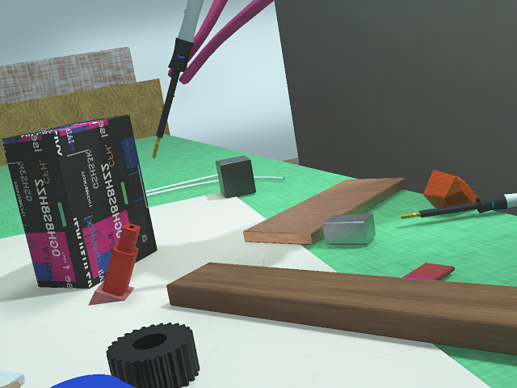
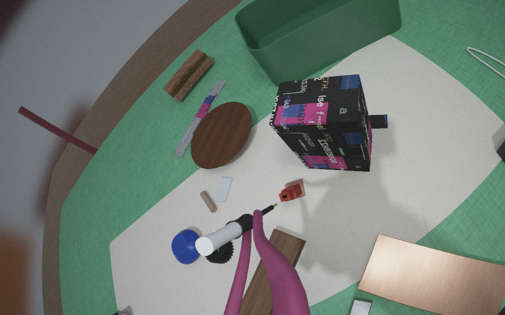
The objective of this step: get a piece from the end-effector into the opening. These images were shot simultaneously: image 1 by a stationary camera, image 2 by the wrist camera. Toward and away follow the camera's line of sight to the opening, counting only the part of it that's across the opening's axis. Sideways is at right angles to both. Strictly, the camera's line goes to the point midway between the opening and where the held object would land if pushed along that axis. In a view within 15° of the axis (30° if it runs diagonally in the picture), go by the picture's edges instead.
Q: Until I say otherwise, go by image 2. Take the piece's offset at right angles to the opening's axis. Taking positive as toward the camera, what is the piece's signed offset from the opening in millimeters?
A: +4.4 mm
